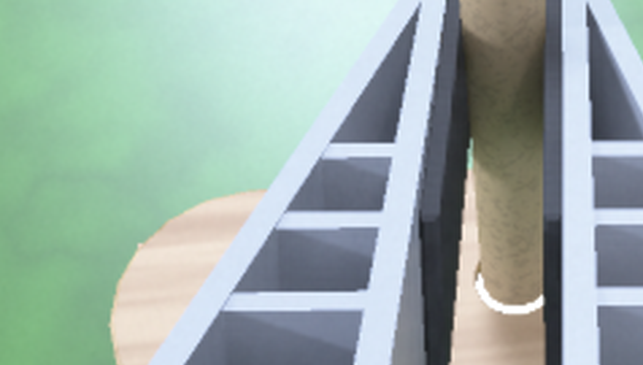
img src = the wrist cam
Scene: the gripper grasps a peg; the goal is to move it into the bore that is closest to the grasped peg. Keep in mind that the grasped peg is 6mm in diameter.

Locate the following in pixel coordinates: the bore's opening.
(516, 277)

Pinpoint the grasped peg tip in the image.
(516, 277)

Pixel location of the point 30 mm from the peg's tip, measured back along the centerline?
(506, 72)

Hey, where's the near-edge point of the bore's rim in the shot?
(517, 312)

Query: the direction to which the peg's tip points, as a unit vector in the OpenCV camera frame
[-0.07, 0.58, 0.81]

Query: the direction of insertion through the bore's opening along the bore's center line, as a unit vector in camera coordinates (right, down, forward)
[-0.08, 0.58, 0.81]

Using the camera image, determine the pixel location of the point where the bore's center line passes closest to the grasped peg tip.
(516, 276)

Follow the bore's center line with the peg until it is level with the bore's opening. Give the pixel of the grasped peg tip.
(516, 278)
